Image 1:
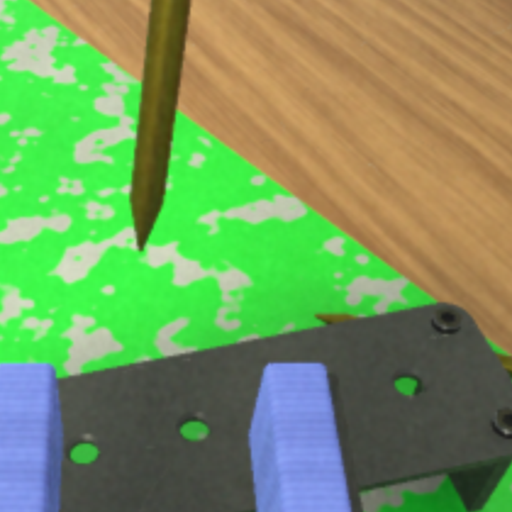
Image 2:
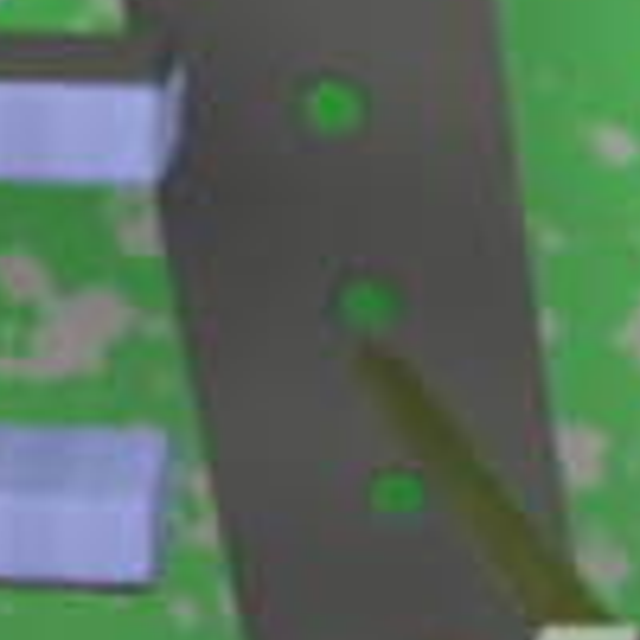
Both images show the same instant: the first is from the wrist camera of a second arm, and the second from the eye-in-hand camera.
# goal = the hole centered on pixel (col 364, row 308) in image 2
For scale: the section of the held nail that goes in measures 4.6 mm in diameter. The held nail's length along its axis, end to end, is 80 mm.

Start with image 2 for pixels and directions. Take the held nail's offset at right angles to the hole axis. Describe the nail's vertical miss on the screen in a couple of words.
Too far up
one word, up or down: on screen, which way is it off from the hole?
up
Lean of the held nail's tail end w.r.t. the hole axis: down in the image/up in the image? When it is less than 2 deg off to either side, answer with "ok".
down
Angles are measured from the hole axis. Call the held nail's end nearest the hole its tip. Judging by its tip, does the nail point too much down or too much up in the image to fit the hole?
up
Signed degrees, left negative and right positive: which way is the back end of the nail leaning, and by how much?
+18°
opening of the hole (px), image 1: [194, 426]
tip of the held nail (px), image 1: [140, 250]
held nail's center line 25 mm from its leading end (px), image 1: [165, 48]
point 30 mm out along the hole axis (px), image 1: [198, 308]
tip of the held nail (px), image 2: [356, 342]
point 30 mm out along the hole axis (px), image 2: [363, 396]
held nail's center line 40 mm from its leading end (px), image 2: [555, 600]
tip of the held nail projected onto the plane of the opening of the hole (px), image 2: [359, 227]
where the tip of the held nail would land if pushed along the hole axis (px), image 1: [149, 431]
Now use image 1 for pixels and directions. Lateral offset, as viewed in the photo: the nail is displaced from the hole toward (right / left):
Left
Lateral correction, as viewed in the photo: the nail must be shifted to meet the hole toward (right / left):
Right
